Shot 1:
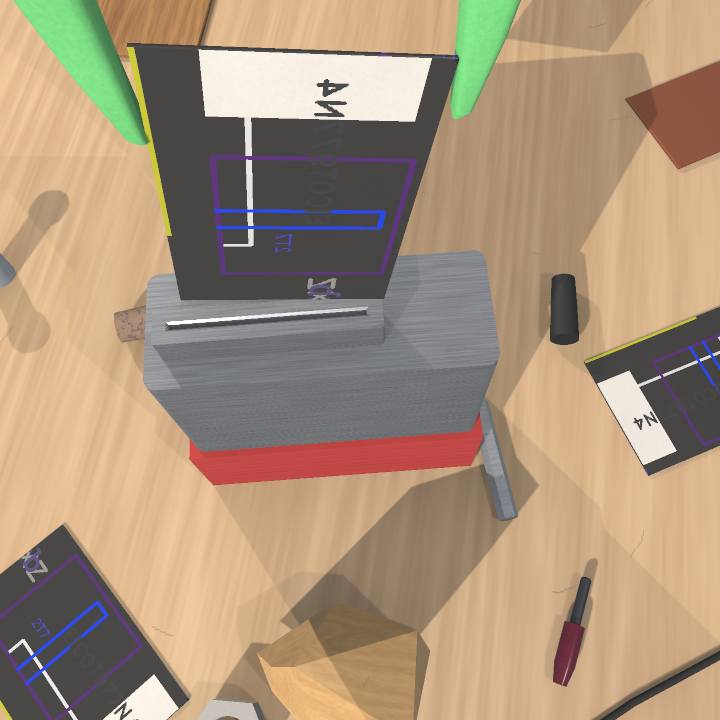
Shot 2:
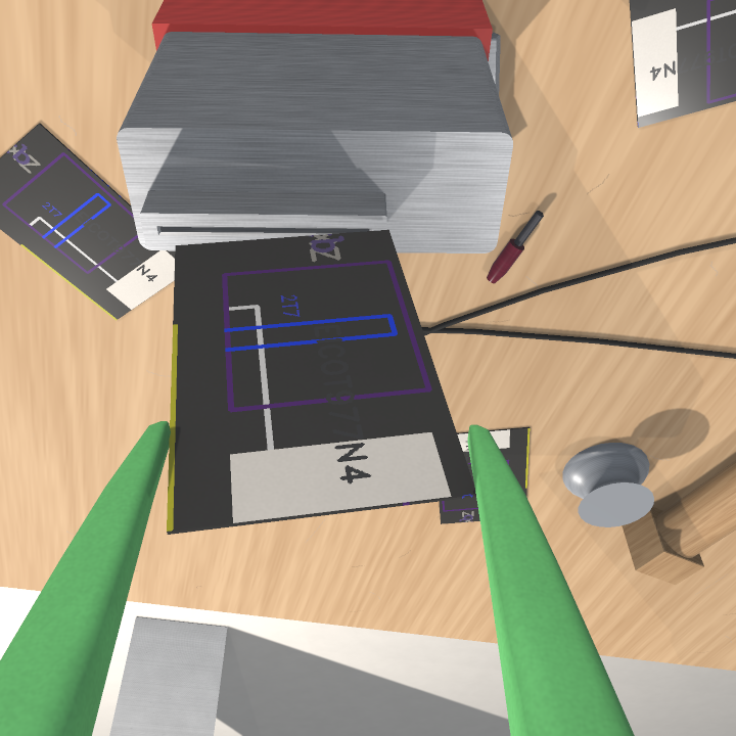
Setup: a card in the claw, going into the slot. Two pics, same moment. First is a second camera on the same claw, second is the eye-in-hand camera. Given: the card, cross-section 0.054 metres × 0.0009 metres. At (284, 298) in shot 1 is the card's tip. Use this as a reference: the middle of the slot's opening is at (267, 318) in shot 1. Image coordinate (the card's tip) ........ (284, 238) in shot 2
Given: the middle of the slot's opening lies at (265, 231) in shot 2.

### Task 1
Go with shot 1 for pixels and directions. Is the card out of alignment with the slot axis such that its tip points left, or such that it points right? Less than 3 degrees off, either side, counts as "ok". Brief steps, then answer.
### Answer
Tip at (284, 298)
50 mm back along its center line: (290, 184)
If it were straight, that would be at (254, 187)
The difference has a component of 35.7 px right
At about 4.85 px/mm, that's 35.7 / 4.85 = 7.4 mm
Its rear end leans asin(7.4 / 50) = 9° that way, so its tip points left
Final answer: left
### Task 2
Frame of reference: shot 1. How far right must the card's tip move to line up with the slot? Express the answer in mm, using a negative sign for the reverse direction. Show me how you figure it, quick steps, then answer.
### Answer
Tip at (284, 298), slot at (267, 318)
Gap along the axis ≈ 6.6 mm
Pushed straight in, it lands at (287, 309)
Its miss has a component of 21.8 px right
Scale that way ≈ 3.65 px/mm
Offset = 21.8 / 3.65 = 6.0 mm
Final answer: -6.0
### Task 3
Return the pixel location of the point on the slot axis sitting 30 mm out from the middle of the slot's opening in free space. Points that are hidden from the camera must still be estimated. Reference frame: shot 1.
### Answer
(249, 264)
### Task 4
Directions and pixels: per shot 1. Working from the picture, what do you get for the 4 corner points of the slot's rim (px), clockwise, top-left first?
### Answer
(170, 323), (363, 309), (363, 314), (170, 328)
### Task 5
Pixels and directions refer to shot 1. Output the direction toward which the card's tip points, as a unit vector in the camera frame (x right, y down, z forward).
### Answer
[-0.12, 0.40, 0.91]
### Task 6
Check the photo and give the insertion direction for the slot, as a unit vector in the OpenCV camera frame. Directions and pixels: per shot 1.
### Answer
[0.03, 0.38, 0.92]
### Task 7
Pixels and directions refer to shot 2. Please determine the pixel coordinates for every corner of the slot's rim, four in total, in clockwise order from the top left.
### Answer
(162, 228), (366, 230), (366, 235), (163, 233)
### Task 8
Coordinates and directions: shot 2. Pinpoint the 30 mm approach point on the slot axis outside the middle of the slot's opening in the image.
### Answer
(254, 303)
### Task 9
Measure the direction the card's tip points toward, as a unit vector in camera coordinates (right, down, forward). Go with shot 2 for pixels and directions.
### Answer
[-0.16, -0.68, 0.72]
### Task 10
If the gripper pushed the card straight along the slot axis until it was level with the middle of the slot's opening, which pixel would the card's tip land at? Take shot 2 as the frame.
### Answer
(285, 223)
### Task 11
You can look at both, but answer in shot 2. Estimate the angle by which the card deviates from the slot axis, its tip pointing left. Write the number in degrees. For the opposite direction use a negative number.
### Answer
8
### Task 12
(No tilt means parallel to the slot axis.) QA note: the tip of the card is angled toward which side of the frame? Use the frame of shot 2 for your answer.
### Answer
Left
